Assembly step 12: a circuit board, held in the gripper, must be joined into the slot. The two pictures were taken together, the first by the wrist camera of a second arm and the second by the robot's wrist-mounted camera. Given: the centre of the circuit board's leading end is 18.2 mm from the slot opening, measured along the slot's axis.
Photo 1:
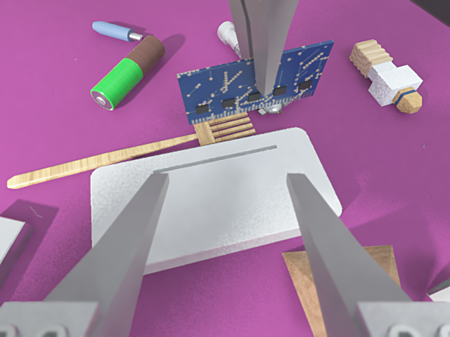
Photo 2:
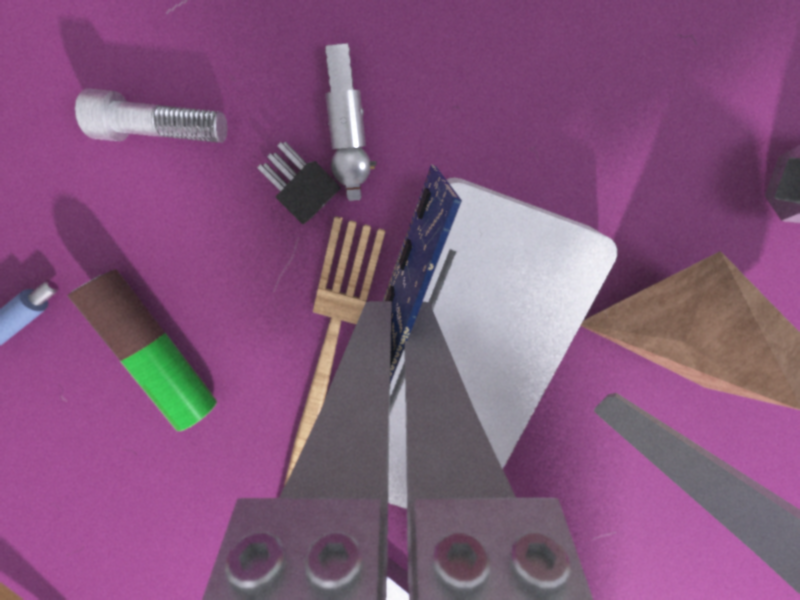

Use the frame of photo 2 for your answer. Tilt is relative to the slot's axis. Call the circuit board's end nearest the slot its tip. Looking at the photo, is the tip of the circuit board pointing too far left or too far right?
It's pointing too far left.

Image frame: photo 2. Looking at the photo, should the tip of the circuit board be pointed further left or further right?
It should be pointed further right.

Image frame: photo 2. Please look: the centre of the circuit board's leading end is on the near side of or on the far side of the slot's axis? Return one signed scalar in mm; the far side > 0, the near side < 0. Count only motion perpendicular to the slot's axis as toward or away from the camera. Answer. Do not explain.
-27.8

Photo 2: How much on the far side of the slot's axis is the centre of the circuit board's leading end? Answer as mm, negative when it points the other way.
-27.8

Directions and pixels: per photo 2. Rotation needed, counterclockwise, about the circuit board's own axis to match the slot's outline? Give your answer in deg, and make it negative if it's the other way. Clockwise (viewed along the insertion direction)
-1

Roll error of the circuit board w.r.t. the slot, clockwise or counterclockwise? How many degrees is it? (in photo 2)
Counterclockwise, 1°

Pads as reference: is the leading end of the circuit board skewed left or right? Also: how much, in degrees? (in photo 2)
Left, 3°

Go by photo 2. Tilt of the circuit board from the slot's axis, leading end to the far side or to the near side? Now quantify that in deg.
Near side, 4°

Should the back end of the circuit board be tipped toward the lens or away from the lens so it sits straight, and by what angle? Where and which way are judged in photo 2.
Toward the lens, 4°

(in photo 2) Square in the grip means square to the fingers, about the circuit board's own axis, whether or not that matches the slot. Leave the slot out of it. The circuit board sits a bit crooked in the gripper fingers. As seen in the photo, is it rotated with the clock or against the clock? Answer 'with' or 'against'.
with

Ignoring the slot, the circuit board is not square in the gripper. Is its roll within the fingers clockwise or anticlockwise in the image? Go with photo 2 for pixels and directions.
Clockwise
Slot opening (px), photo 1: (216, 158)
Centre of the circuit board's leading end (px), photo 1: (251, 109)
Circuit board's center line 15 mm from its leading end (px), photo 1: (253, 92)
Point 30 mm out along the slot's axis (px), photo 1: (214, 126)
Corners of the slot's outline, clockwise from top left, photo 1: (153, 170), (274, 144), (276, 148), (154, 173)
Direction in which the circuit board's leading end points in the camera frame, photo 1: [0.01, 0.39, 0.92]
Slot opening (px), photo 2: (414, 344)
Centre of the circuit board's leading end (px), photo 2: (391, 283)
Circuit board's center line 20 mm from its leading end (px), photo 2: (394, 314)
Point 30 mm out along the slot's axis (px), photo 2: (412, 389)
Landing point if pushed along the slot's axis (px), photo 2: (395, 266)
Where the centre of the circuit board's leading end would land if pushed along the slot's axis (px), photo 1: (249, 129)
